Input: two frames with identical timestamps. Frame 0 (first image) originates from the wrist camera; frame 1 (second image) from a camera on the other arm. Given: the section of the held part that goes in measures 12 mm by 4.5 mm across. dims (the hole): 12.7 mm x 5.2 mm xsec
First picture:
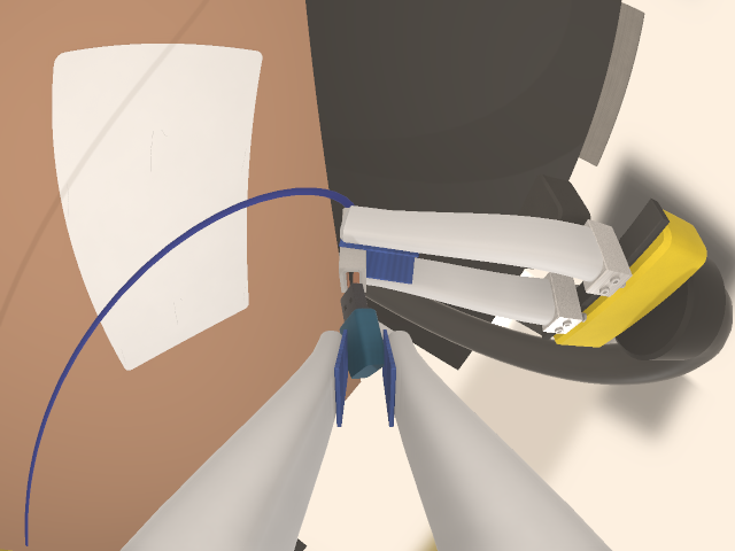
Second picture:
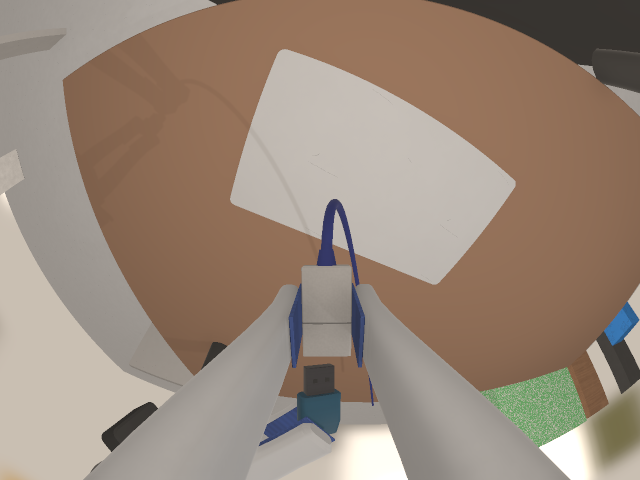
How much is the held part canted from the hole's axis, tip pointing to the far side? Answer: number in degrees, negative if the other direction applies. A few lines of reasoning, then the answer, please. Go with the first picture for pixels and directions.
Tip at [350, 291]
30 mm back along its center line: [366, 366]
If it were straight, that would be at [348, 368]
The difference has a component of 0.4 px to the near side
At about 0.82 px/mm, that's 0.4 / 0.82 = 0.5 mm
Its back end leans asin(0.5 / 30) = 1° that way, so its tip points to the far side
So: 1
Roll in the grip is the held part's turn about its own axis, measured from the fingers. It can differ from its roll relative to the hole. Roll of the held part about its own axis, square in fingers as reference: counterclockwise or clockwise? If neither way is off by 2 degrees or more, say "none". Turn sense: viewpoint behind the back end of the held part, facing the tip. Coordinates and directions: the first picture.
Clockwise
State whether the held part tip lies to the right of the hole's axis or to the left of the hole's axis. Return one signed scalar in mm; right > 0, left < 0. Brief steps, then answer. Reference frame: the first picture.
Tip at [350, 291], hole at [353, 281]
Gap along the axis ≈ 6.8 mm
Pushed straight in, it lands at [351, 276]
Its miss has a component of 1.8 px left
Scale that way ≈ 2.51 px/mm
Offset = 1.8 / 2.51 = 0.7 mm
So: -0.7
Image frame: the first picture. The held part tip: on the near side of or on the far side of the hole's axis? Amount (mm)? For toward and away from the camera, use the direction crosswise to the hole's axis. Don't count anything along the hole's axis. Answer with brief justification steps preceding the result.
The first picture: tip at [350, 291], hole at [353, 281]
The second picture: tip at [319, 365], hole at [327, 351]
Let g be the gap along the axis, d the offset away from the first picture's camera, and s the offset to the right in the first picture
s ≈ -0.7 mm
In the first picture it looks 4.0 mm out along the axis: 0.84 g + 0.55 d = 4.0
In the second picture it looks -3.2 mm across the axis (right is positive): 1.0 d + 0.05 s = -3.2
Solving: g = 6.8 mm, d = -3.2 mm
So: Near side, 3.2 mm
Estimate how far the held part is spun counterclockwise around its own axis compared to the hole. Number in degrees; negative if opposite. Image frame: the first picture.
-26
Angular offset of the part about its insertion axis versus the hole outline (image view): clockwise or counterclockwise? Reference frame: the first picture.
clockwise
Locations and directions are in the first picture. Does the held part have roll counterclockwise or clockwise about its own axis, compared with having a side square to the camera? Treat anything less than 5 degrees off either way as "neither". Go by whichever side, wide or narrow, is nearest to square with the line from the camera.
Clockwise
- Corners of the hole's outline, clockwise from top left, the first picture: [345, 272], [359, 272], [359, 289], [347, 289]
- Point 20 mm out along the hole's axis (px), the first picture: [351, 326]
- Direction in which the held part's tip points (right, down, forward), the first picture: [-0.20, -0.81, 0.56]
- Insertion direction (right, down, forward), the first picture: [0.00, -0.82, 0.57]
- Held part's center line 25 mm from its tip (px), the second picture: [319, 419]
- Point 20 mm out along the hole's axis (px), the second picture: [327, 393]
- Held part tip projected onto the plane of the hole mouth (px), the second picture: [318, 350]
